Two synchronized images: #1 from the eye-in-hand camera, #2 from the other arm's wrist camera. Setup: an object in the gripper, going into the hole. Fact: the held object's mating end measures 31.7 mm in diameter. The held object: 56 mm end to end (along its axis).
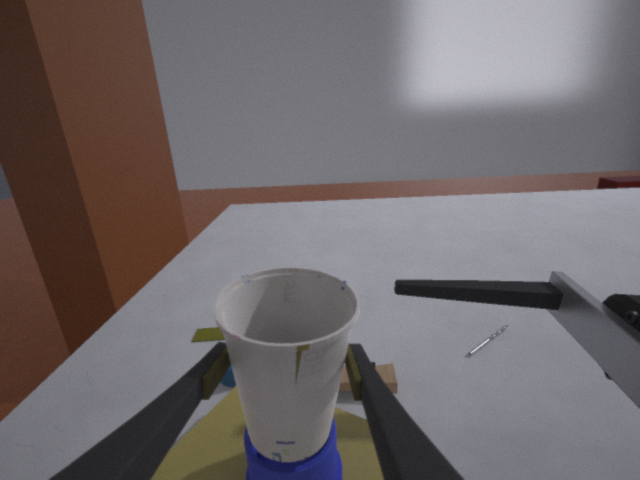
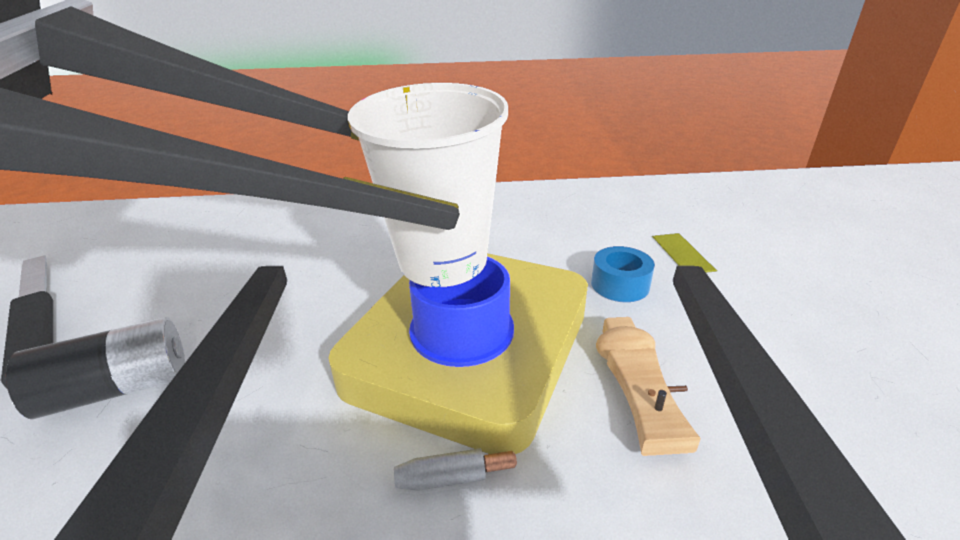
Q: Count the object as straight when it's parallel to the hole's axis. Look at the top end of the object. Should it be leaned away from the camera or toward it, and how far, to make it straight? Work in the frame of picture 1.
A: Away from the camera, 2 degrees
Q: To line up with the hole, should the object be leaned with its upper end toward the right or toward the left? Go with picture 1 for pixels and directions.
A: Its upper end should be leaned toward the left.
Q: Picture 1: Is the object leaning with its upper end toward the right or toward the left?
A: Its upper end is leaning toward the right.
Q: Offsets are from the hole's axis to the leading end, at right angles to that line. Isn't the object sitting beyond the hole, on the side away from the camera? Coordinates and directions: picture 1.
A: No
